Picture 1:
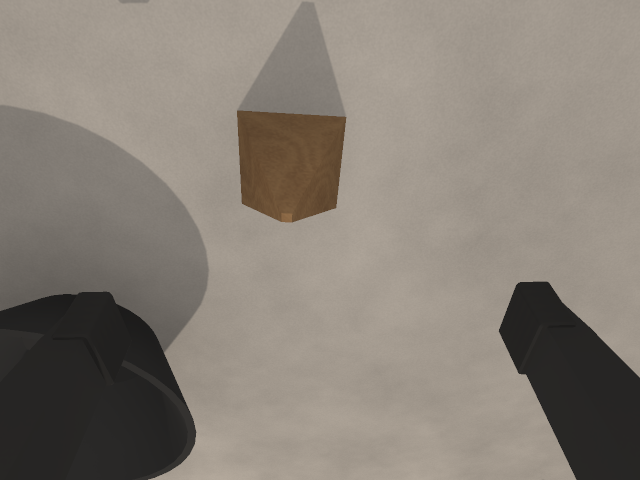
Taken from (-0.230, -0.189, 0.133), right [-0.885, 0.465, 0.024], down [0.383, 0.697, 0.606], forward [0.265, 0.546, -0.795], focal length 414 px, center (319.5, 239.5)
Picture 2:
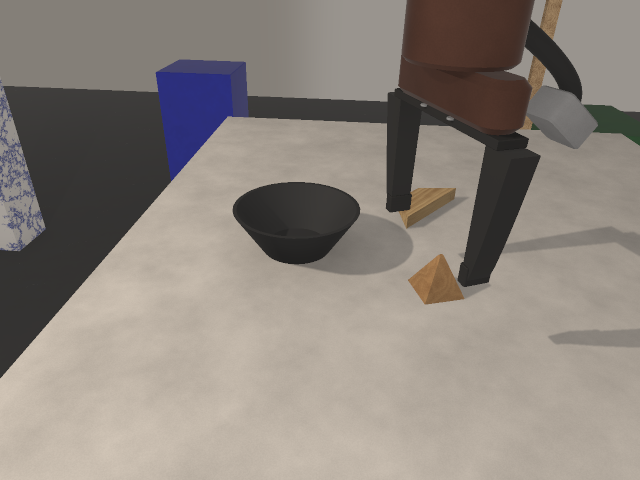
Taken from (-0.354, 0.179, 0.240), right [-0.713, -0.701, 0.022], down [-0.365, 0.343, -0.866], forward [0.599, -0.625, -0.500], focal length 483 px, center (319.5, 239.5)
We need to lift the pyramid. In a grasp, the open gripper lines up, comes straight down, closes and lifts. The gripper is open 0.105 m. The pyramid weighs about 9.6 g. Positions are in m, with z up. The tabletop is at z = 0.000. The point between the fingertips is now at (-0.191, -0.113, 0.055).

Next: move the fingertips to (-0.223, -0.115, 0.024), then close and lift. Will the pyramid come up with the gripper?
Yes.

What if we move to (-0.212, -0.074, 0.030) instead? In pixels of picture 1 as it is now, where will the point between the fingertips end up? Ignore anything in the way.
(416, 307)

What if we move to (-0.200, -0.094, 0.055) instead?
(371, 342)

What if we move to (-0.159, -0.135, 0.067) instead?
(159, 340)

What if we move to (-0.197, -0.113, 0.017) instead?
(327, 224)
